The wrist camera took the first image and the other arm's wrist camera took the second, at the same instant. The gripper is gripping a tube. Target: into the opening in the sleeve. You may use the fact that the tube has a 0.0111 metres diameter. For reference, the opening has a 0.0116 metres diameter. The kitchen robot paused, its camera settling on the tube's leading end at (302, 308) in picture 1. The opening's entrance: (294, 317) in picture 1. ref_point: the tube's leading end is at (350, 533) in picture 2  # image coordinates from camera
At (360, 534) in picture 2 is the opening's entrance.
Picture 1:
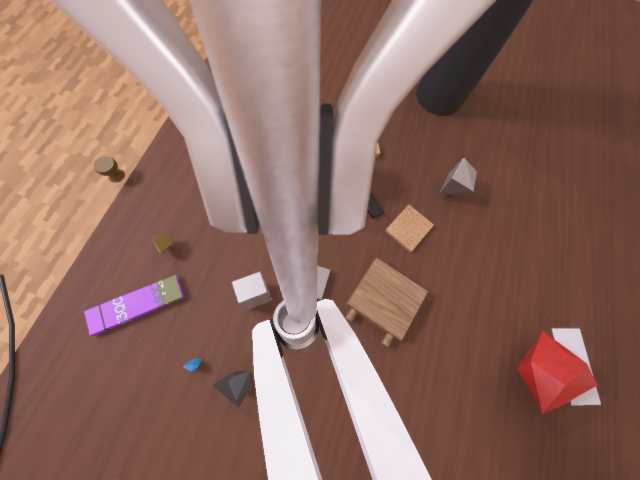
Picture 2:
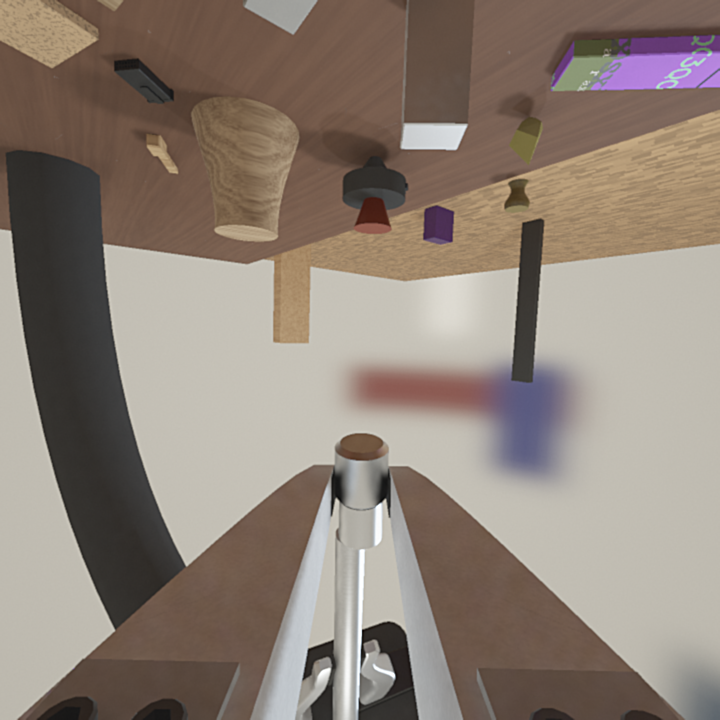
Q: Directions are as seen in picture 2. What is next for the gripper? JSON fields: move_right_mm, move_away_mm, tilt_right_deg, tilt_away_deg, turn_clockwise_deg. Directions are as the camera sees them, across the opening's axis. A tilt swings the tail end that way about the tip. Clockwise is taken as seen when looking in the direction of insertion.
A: {"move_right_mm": 3.8, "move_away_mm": -1.8, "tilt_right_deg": 1, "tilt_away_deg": -2, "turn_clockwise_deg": 0}
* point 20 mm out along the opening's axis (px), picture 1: (290, 303)
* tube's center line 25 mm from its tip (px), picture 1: (298, 285)
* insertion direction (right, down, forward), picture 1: [-0.01, 0.45, 0.89]
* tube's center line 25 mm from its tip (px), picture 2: (348, 585)
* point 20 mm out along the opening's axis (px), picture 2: (359, 579)
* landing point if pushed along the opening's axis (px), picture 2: (350, 531)
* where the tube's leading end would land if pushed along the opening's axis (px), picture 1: (302, 309)

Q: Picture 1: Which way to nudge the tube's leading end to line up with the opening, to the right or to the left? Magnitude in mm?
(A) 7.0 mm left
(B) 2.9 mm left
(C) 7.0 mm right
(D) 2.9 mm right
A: B

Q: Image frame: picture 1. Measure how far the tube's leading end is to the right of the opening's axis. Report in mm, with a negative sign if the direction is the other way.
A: 2.9
